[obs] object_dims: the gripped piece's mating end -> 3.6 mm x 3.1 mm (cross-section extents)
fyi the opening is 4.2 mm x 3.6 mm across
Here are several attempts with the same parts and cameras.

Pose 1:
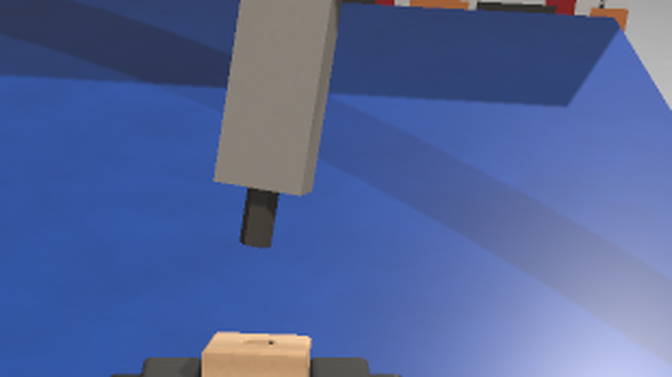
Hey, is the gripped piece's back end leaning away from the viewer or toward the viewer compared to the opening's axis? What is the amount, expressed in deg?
1.8° toward

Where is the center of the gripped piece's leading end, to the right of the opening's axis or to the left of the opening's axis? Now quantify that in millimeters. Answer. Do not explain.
0.6 mm left
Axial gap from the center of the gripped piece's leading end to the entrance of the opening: 11.0 mm

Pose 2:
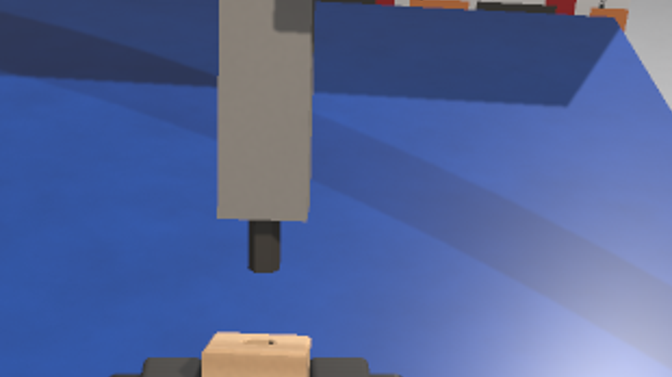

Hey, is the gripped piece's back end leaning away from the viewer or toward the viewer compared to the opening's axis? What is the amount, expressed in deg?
8.1° toward

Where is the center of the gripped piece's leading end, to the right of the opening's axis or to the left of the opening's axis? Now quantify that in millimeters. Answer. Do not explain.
0.4 mm right
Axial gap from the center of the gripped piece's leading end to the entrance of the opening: 8.3 mm

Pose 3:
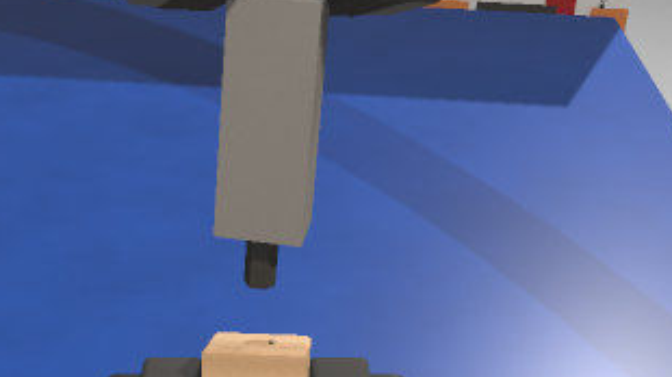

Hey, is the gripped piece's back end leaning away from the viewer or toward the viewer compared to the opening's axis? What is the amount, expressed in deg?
15.1° toward

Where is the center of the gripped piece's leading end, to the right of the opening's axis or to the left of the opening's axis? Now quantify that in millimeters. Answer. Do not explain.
0.0 mm
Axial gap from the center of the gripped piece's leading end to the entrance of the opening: 6.6 mm

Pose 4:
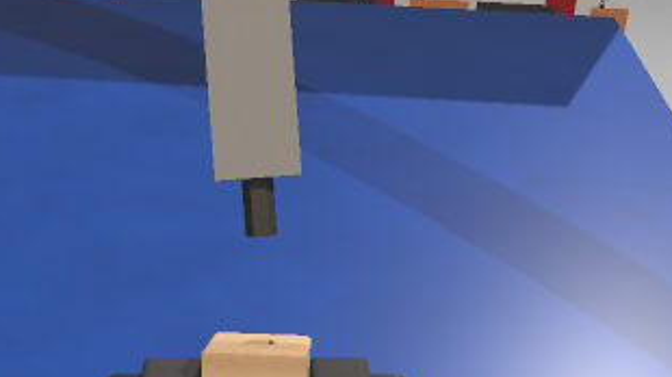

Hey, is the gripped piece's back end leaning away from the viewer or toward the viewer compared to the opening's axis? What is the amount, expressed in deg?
3.1° away

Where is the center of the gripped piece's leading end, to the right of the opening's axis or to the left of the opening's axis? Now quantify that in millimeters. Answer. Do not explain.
0.1 mm right
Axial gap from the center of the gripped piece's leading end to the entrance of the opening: 11.7 mm

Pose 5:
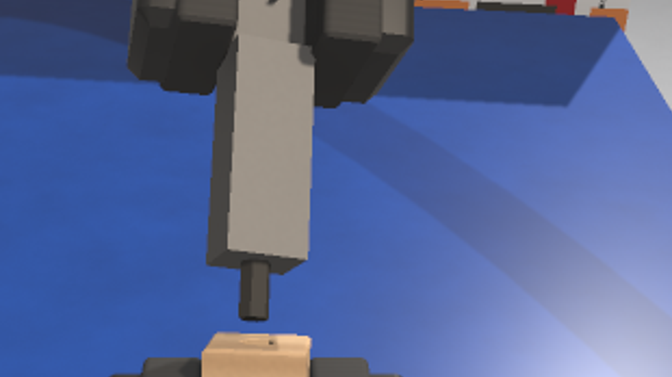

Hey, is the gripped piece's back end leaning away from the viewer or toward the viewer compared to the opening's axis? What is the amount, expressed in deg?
21.2° away

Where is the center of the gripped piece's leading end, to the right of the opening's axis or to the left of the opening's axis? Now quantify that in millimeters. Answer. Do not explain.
0.6 mm left
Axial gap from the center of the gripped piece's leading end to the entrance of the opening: 2.4 mm

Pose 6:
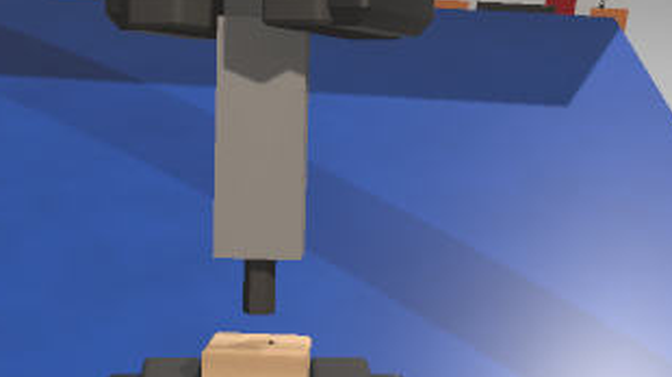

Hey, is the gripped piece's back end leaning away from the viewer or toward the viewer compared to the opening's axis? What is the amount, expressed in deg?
0.0°

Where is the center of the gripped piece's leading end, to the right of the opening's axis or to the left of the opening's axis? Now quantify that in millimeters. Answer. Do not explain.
0.0 mm
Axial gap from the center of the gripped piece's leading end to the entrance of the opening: 3.2 mm

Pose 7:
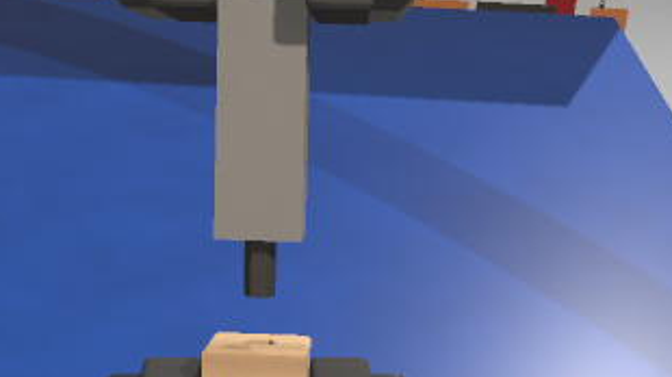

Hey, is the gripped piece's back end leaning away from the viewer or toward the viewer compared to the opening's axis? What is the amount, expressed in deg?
0.0°

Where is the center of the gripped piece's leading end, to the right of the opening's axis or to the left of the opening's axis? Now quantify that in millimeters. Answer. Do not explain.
0.0 mm
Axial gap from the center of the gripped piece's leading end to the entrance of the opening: 5.2 mm
